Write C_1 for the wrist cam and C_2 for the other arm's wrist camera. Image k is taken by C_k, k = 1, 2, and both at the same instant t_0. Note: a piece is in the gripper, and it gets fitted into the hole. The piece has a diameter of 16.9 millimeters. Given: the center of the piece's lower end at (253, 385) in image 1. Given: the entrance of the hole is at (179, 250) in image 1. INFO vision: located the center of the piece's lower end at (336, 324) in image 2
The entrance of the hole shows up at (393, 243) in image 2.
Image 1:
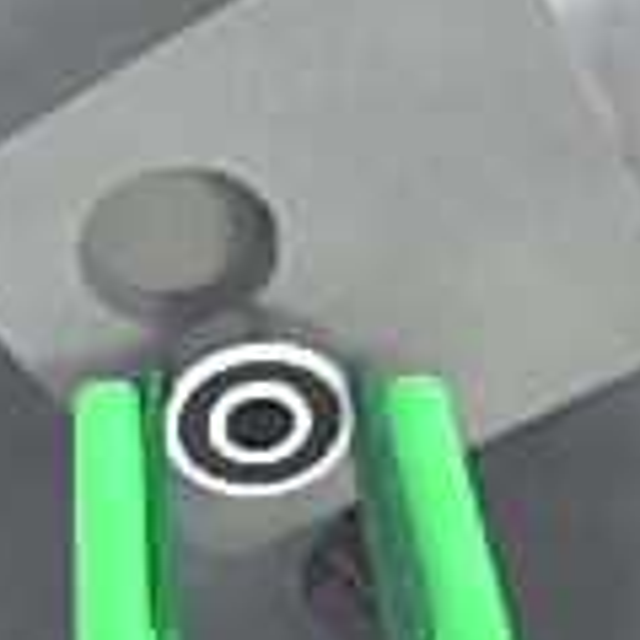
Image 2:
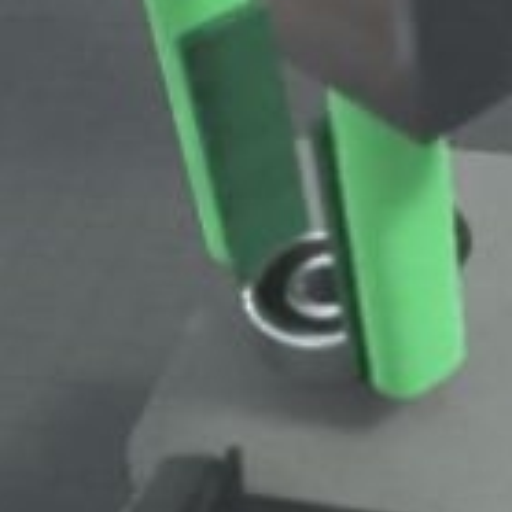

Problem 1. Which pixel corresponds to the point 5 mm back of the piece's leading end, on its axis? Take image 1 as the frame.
(258, 421)
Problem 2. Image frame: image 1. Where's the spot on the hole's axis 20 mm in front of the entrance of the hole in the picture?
(194, 408)
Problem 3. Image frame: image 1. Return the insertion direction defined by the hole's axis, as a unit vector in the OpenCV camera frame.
[-0.02, -0.64, 0.76]
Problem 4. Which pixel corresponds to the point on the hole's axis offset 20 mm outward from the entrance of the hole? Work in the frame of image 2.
(375, 93)
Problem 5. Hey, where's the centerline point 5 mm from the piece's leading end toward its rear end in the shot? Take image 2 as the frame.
(332, 287)
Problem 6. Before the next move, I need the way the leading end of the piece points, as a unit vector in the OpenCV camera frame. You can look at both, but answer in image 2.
[0.03, 0.75, 0.66]
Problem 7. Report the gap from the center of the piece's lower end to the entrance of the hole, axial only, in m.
0.0021 m
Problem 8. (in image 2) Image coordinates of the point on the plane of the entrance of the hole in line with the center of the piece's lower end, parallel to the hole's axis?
(338, 338)
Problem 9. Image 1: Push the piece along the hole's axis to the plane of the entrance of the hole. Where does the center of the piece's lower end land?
(251, 370)
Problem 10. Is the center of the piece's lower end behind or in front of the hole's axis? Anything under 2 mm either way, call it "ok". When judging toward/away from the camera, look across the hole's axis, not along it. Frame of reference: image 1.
behind
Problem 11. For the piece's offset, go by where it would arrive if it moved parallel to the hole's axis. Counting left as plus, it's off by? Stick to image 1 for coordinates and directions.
-5.0 mm
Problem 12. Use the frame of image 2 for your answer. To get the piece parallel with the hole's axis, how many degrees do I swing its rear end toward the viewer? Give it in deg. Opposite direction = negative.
+1
